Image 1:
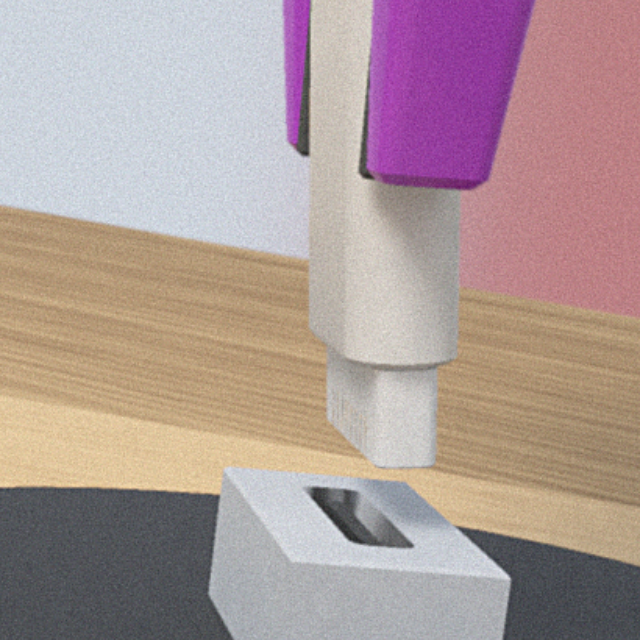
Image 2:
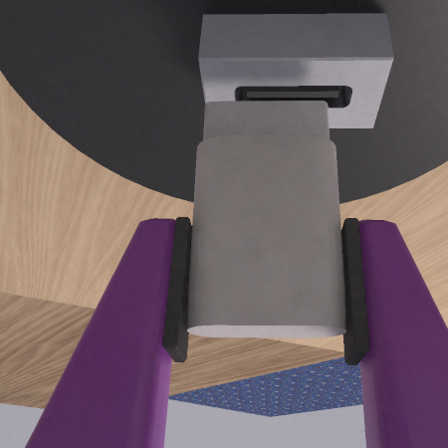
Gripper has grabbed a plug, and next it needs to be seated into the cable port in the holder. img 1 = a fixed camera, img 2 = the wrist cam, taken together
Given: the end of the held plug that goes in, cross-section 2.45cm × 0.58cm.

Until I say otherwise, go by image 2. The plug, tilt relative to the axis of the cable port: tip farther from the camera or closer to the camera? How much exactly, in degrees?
7° closer
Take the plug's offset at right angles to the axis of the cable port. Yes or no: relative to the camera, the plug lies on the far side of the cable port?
No
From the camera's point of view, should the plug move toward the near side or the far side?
Toward the far side.
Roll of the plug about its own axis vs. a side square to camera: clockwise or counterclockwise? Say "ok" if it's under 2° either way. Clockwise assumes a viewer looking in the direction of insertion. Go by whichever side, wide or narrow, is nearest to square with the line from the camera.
ok
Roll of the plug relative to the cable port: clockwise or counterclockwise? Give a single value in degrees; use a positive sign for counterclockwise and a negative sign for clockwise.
0
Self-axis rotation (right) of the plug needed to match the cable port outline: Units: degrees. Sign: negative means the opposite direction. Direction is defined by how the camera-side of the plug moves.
0
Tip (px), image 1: (378, 442)
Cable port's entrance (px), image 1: (355, 515)
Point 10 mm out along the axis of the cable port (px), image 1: (369, 412)
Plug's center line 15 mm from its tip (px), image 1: (380, 288)
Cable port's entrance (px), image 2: (292, 97)
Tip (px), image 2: (266, 109)
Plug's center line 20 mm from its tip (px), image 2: (266, 197)
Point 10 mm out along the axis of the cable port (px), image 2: (293, 133)
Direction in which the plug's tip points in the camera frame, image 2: [0.01, -0.93, 0.35]
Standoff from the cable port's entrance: 6.3 mm
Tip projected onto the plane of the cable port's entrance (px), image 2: (266, 87)
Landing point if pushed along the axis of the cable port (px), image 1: (370, 504)
